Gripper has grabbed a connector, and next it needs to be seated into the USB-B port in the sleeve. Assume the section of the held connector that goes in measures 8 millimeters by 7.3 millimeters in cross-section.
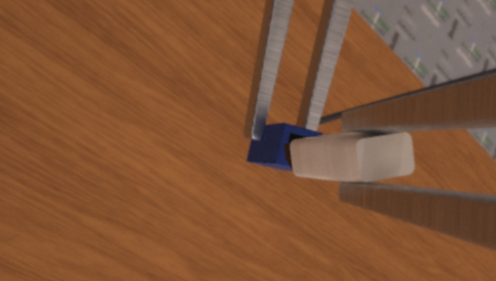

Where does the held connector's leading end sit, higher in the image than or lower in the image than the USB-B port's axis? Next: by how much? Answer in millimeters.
lower, 2 mm
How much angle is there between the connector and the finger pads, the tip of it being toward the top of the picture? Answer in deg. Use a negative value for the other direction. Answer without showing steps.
0
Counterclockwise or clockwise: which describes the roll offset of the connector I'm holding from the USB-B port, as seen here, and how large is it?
Counterclockwise, 21°.
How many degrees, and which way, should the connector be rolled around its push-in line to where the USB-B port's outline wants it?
21° clockwise.
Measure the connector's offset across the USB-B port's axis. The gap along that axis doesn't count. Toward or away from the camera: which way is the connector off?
Toward the camera
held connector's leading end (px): (297, 154)
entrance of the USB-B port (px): (299, 148)
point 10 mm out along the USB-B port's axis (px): (313, 148)
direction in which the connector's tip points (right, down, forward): [-0.34, -0.03, 0.94]
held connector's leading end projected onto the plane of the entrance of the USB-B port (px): (284, 154)
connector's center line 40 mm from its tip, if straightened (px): (369, 156)
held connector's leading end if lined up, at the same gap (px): (313, 148)
